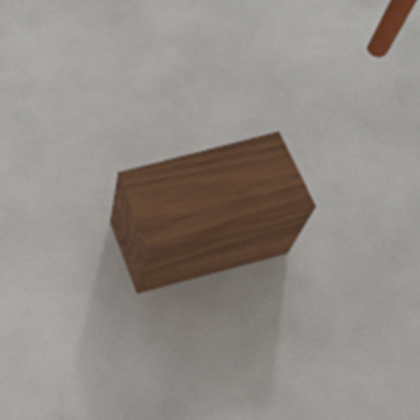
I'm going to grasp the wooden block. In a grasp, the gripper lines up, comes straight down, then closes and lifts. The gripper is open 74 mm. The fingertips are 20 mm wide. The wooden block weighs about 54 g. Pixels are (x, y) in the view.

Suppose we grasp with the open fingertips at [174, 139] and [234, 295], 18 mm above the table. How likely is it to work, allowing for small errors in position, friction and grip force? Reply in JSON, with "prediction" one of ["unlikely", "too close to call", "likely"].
{"prediction": "likely"}
